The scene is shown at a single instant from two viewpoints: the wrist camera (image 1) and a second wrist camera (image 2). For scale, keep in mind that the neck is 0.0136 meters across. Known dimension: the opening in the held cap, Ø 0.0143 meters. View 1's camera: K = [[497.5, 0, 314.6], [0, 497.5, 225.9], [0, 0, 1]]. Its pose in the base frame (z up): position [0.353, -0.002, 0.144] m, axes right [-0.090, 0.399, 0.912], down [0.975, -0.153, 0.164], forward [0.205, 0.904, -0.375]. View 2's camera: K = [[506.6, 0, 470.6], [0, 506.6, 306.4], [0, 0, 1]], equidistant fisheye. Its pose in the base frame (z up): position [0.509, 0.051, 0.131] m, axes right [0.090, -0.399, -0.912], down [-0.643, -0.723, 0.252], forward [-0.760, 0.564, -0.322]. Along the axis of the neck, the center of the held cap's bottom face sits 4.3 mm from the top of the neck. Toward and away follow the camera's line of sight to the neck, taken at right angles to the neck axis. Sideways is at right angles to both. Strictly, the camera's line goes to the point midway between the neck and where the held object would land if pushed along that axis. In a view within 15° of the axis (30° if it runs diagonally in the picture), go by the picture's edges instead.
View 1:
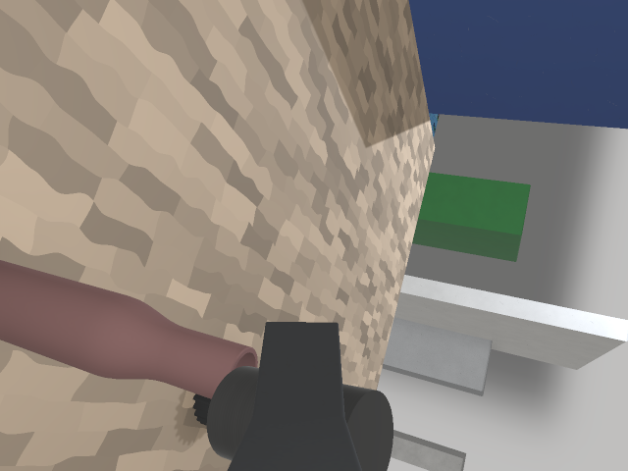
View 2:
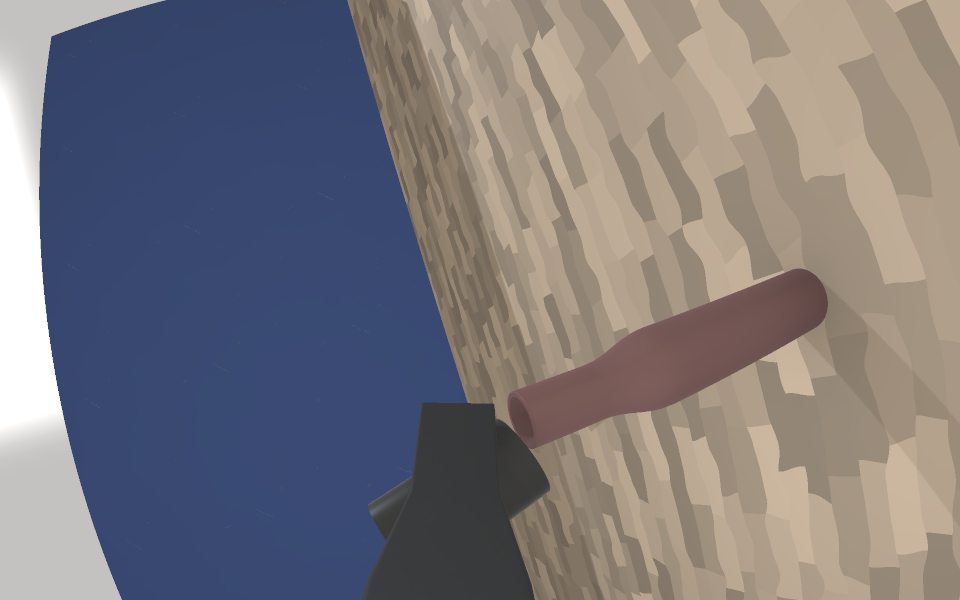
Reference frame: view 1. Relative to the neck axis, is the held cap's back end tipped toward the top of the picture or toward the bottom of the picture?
up
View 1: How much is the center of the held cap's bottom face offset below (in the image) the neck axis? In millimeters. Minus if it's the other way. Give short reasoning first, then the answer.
Leading end at [239, 411], neck at [243, 376]
Gap along the axis ≈ 4.3 mm
Pushed straight on, it lands at [222, 405]
Its miss has a component of 33.7 px toward the bottom of the picture
Scale that way ≈ 4.79 px/mm
Offset = 33.7 / 4.79 = 7.0 mm
Final answer: 7.0
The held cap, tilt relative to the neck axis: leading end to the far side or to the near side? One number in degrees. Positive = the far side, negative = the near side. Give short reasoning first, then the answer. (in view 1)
If it were straight, the held cap would be seen about 65° from end-on
It's seen about 49° from end-on
Its back end leans 65 - 49 = 16° to the near side, so its leading end points to the far side
Final answer: 16
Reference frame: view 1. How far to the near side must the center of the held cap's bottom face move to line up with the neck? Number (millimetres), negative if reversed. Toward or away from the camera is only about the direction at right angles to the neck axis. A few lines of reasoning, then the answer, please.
View 1: leading end at [239, 411], neck at [243, 376]
View 2: leading end at [522, 454], neck at [521, 420]
Let g be the gap along the axis, d the offset away from view 1's camera, and s the offset downward in view 1
s ≈ 7.0 mm
In view 1 it looks 1.5 mm out along the axis: 0.9 g + 0.43 d - 0.01 s = 1.5
In view 2 it looks 6.8 mm across the axis (down is positive): -0.98 d + 0.22 s = 6.8
Solving: g = 4.3 mm, d = -5.4 mm
Final answer: -5.4
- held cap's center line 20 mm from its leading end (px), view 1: [316, 431]
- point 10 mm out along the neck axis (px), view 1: [282, 389]
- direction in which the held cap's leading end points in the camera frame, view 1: [-0.81, 0.02, 0.58]
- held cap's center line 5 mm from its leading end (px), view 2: [503, 469]
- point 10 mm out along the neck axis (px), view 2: [479, 435]
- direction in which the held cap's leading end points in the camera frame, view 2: [0.81, -0.52, 0.25]
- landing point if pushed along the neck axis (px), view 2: [541, 447]
